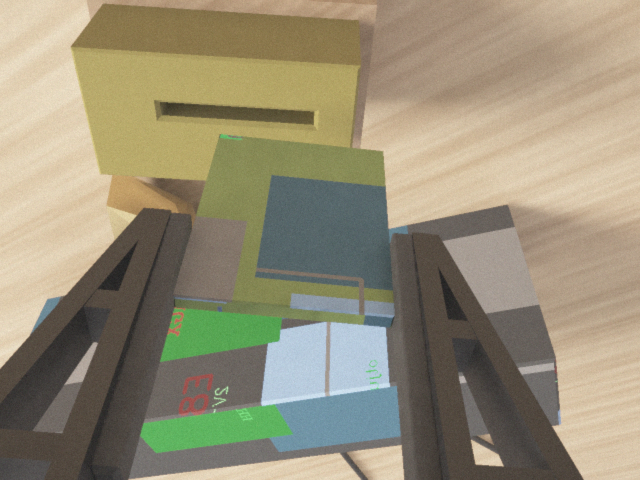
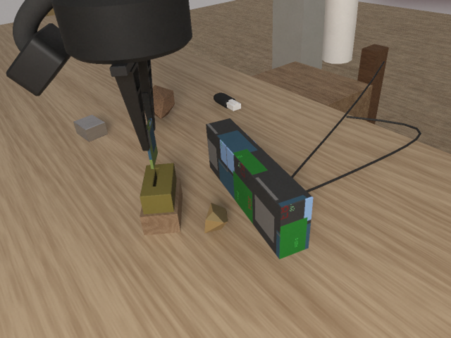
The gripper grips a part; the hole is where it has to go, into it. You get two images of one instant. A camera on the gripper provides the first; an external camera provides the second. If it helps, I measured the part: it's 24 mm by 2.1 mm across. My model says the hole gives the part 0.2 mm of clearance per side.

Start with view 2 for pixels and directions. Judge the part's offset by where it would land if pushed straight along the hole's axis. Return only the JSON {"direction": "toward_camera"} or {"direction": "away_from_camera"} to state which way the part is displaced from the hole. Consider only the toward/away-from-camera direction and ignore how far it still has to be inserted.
{"direction": "away_from_camera"}

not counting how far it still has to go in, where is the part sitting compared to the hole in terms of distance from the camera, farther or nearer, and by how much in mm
farther, 10.5 mm

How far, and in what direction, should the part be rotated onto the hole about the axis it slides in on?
3 degrees counterclockwise

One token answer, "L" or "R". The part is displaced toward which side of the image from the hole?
R

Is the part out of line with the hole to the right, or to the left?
right

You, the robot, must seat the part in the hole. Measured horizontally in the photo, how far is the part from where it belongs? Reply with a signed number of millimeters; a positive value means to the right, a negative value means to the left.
+1.7 mm
